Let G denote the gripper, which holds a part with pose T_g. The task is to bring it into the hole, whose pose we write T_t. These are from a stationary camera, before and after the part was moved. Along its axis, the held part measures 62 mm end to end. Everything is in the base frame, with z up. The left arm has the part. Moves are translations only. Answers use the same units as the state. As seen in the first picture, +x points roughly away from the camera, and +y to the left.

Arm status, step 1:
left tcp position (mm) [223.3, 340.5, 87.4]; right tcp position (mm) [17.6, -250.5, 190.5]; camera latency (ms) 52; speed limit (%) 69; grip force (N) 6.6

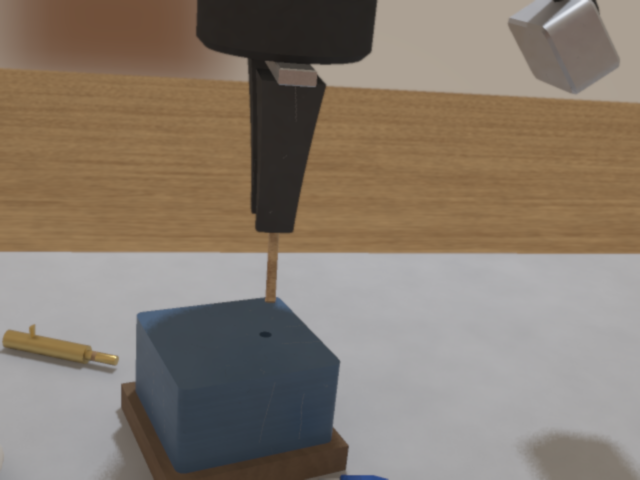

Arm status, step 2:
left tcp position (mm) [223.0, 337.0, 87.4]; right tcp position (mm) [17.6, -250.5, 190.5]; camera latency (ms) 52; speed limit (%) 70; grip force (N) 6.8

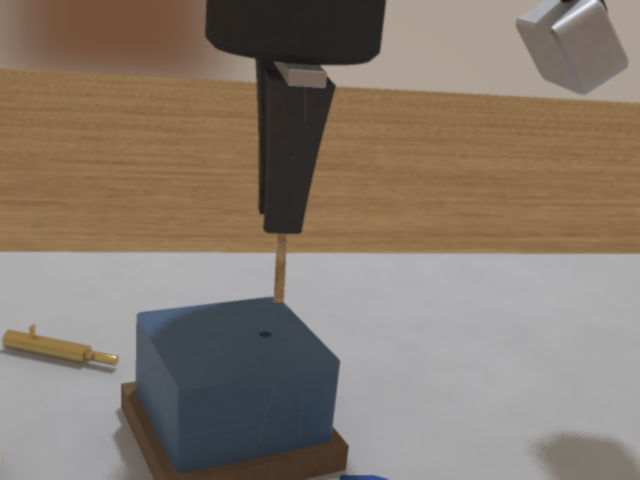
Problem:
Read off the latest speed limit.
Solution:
70%
